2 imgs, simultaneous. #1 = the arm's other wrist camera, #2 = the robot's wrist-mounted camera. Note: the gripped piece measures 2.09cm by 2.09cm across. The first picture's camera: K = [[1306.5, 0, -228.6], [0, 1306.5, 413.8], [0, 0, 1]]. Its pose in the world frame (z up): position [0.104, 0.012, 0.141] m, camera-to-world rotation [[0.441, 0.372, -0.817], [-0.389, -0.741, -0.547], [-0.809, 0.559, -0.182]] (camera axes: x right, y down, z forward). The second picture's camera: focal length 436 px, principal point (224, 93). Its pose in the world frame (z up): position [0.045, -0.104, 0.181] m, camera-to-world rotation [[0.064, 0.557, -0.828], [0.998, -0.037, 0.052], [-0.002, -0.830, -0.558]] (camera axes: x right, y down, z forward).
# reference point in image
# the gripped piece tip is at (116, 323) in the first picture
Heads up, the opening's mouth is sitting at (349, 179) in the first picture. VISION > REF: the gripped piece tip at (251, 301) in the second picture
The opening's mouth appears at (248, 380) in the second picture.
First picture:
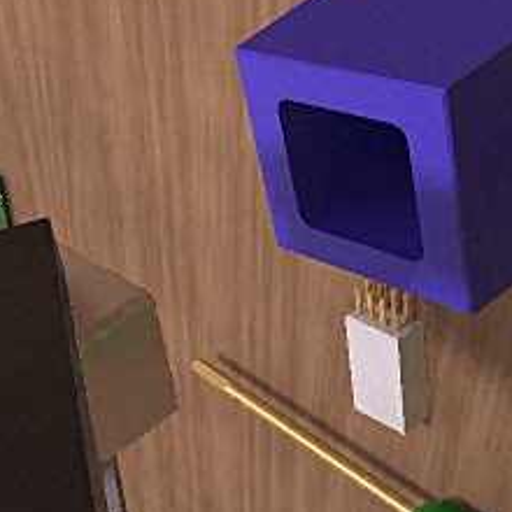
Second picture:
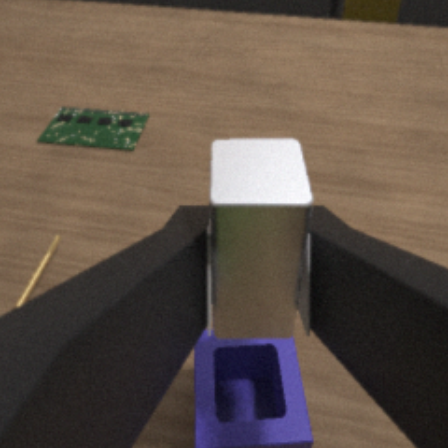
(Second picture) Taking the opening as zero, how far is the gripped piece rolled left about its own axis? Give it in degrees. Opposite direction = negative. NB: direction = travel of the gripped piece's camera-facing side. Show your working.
Across its leading end, its midline runs from (215, 301) to (288, 301)
Matched to the opening, that would run from (215, 303) to (287, 299)
So it's rolled about 4° left
Answer: 4
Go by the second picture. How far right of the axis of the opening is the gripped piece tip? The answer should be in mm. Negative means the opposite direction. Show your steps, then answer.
Leading end at (251, 301), opening at (248, 380)
Gap along the axis ≈ 38.3 mm
Pushed straight in, it lands at (247, 368)
Its miss has a component of 1.2 px left
Scale that way ≈ 3.13 px/mm
Offset = 1.2 / 3.13 = 0.4 mm
Answer: -0.4
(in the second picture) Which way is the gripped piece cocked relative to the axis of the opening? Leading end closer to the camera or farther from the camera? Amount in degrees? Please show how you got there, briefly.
If it were straight, the gripped piece would be seen about 31° from end-on
It's seen about 32° from end-on
Its back end leans 32 - 31 = 1° farther from the camera, so its leading end points closer to the camera
Answer: 1 degree closer
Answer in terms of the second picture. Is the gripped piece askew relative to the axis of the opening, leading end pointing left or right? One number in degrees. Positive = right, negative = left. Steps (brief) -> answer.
Leading end at (251, 301)
30 mm back along its center line: (255, 227)
If it were straight, that would be at (255, 230)
The difference has a component of 0.7 px left
At about 4.22 px/mm, that's 0.7 / 4.22 = 0.2 mm
Its back end leans asin(0.2 / 30) = 0° that way
Answer: 0
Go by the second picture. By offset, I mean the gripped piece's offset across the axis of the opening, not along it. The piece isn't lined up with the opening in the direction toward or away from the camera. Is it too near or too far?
Too far
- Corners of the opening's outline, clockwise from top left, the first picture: (274, 96), (405, 126), (425, 265), (301, 224)
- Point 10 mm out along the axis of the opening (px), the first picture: (294, 218)
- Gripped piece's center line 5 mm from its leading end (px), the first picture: (86, 344)
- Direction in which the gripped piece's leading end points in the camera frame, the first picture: [0.82, -0.55, 0.16]
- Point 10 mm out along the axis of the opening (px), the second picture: (249, 365)
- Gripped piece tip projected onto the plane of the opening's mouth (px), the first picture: (327, 172)
